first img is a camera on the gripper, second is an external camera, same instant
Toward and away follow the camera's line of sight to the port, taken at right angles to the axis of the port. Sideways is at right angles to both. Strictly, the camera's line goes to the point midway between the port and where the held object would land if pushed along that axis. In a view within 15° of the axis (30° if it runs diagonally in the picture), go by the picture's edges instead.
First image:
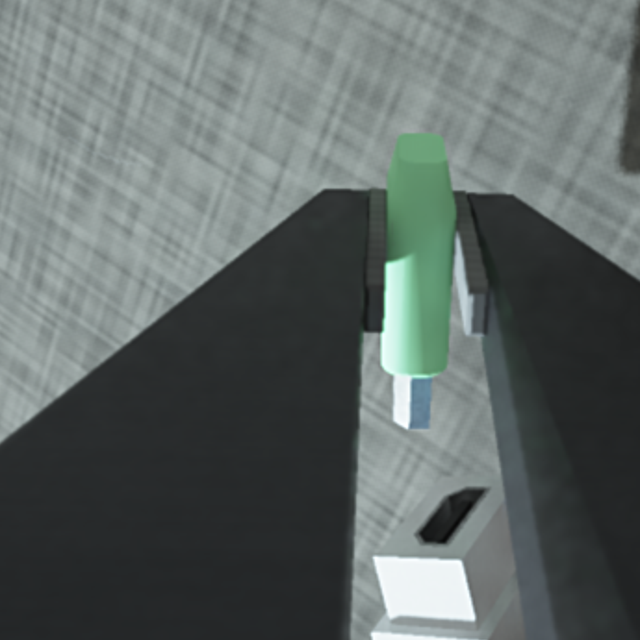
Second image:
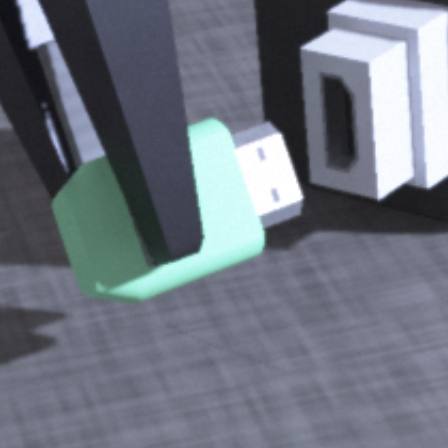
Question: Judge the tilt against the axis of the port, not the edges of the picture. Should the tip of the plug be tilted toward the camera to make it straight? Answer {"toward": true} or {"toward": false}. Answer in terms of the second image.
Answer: {"toward": false}

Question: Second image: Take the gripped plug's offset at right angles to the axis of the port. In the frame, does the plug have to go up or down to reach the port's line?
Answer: It has to go up in the frame.

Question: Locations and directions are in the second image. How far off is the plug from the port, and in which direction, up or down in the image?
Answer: 1 mm down

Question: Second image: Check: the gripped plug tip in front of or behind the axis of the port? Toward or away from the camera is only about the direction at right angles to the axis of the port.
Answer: in front

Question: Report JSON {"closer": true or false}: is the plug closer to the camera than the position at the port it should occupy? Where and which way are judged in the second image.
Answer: {"closer": true}

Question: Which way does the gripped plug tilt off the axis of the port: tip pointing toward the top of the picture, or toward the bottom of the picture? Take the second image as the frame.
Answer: down

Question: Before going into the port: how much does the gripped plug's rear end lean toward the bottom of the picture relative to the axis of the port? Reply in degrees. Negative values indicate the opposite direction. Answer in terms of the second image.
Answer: -10

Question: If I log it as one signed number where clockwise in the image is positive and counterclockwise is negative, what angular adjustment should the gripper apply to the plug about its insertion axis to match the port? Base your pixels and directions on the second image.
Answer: 26°

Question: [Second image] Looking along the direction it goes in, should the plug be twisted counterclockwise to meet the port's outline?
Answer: No.
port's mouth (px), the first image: [450, 515]
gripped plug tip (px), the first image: [410, 404]
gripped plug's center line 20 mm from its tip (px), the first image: [416, 265]
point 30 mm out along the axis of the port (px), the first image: [400, 309]
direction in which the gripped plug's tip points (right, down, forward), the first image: [-0.03, 0.94, 0.33]
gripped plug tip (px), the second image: [284, 167]
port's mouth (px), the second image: [339, 123]
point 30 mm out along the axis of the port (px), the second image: [216, 201]
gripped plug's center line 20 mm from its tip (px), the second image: [169, 210]
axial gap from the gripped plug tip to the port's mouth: 17 mm
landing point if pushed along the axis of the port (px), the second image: [350, 126]
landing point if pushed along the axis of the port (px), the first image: [437, 514]
